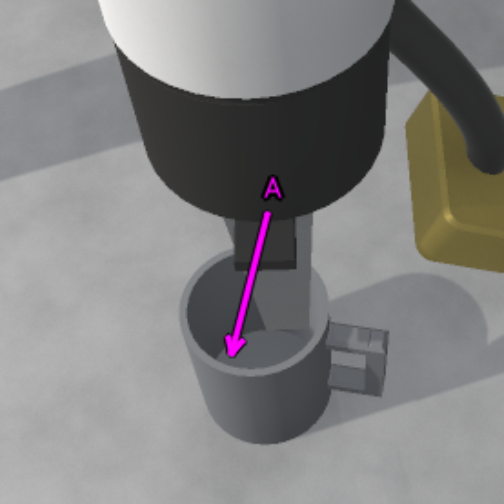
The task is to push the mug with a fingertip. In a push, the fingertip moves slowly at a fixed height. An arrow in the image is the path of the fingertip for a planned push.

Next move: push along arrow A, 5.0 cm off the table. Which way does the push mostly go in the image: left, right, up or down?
down

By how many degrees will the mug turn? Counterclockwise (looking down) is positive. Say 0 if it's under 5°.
34
